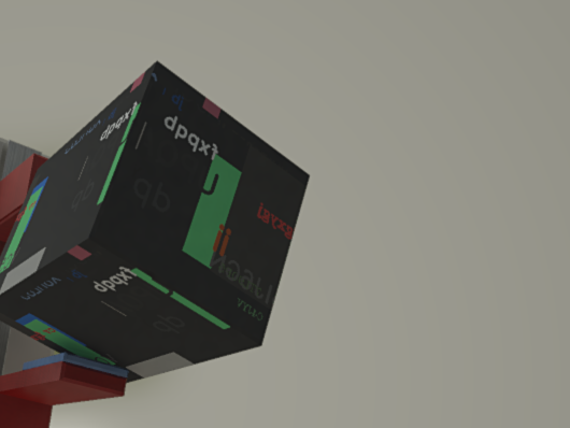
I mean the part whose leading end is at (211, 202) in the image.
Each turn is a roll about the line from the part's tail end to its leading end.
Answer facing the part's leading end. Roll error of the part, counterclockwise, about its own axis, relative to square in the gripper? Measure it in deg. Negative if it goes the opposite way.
-13
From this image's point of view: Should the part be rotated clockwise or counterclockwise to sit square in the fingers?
Counterclockwise
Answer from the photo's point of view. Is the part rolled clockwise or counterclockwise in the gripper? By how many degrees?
13° clockwise
